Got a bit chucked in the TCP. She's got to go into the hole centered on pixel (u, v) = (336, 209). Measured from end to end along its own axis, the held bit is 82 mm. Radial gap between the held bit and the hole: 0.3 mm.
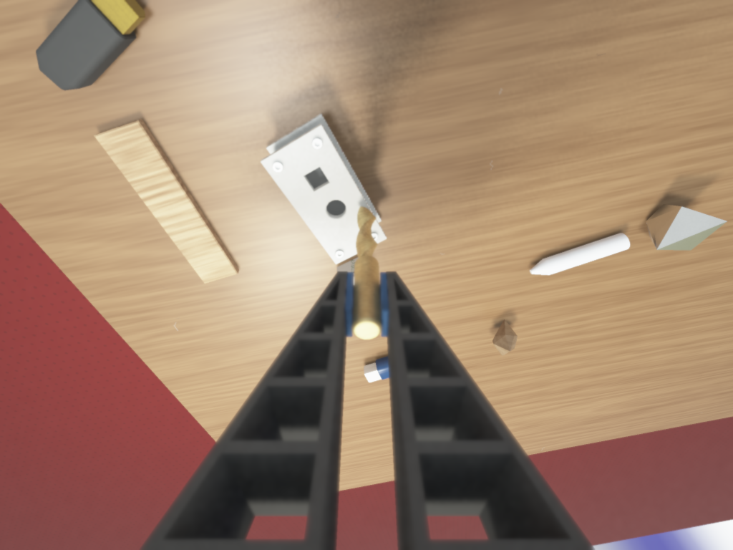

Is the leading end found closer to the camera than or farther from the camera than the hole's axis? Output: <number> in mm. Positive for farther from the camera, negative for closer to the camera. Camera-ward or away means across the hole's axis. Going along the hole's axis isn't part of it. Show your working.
Leading end at [366, 212], hole at [336, 209]
Gap along the axis ≈ 2.0 mm
Pushed straight in, it lands at [366, 211]
Its miss has a component of 6.4 px farther from the camera
Scale that way ≈ 1.78 px/mm
Offset = 6.4 / 1.78 = 3.6 mm
So: 3.6
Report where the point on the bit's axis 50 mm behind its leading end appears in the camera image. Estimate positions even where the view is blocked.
[366, 271]
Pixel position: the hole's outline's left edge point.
[326, 211]
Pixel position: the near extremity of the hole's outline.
[334, 200]
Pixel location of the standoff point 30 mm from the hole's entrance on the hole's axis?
[338, 240]
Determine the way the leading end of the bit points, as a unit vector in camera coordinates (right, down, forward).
[0.00, -0.60, 0.80]
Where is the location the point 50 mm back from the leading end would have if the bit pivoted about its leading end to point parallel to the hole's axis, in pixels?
[380, 270]
